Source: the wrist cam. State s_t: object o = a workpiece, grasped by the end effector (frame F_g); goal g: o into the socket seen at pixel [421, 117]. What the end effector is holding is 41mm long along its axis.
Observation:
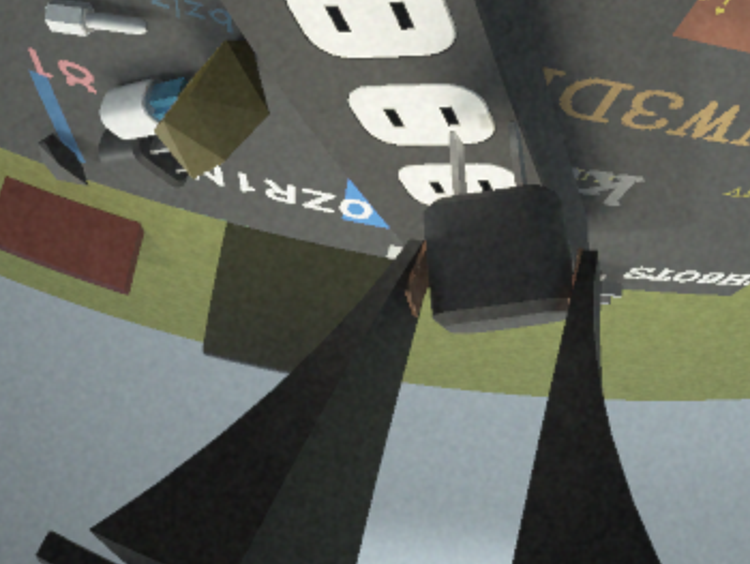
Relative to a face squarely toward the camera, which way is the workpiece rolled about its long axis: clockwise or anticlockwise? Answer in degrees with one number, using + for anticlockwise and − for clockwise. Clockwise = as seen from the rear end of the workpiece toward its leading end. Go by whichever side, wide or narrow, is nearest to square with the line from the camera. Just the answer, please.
12
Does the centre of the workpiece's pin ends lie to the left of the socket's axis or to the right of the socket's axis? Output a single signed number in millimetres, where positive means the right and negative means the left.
14
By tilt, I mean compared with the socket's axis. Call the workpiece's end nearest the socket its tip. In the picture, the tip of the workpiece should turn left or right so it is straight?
right
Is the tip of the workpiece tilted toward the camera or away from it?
toward
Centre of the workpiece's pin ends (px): (484, 131)
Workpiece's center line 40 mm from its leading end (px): (507, 319)
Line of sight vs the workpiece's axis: 65°
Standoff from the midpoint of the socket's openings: 3 mm
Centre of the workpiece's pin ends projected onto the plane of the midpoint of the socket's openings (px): (485, 119)
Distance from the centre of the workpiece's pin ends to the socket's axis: 14 mm
